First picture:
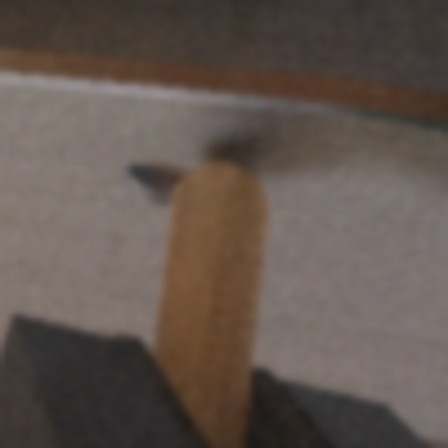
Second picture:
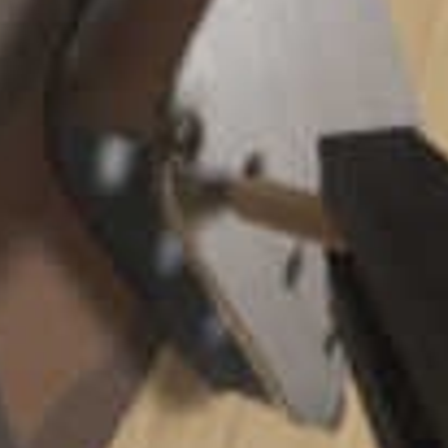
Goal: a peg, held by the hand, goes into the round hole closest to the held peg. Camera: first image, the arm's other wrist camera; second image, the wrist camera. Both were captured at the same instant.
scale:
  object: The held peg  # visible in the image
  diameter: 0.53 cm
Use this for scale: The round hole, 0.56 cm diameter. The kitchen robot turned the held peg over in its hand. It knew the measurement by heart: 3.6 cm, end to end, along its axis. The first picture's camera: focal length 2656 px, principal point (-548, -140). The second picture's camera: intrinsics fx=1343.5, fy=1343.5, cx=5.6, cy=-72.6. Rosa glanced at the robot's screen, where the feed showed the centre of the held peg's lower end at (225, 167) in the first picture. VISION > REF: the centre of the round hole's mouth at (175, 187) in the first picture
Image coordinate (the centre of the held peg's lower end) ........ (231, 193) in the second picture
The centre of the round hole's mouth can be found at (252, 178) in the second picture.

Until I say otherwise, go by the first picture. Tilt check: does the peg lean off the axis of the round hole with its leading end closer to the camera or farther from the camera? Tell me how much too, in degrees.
Farther, 4°
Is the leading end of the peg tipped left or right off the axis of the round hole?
Left
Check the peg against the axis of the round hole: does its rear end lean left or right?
Right
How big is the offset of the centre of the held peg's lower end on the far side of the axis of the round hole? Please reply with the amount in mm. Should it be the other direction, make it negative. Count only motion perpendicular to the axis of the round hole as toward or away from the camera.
-5.0
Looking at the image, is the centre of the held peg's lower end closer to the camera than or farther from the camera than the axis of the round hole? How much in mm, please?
Closer, 5.0 mm
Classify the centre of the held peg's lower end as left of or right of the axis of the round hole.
Right
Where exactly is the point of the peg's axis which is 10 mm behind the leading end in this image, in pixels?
(205, 333)
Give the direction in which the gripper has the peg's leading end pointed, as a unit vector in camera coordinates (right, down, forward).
[0.25, -0.84, 0.48]
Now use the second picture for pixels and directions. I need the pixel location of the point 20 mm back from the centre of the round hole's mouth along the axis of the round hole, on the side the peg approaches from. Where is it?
(421, 224)
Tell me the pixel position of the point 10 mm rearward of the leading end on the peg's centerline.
(311, 216)
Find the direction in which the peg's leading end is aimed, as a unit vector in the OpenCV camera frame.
[-0.75, -0.12, 0.65]
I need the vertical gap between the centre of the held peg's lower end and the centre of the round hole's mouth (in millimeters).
0.2 mm
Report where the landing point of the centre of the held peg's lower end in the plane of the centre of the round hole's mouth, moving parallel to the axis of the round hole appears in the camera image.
(230, 192)
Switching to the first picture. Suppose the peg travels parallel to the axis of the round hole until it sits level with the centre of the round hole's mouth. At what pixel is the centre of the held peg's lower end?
(226, 164)
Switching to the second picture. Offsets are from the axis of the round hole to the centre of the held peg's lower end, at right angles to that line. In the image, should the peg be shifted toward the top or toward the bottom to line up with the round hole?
Toward the top
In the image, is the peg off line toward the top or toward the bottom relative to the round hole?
Toward the bottom
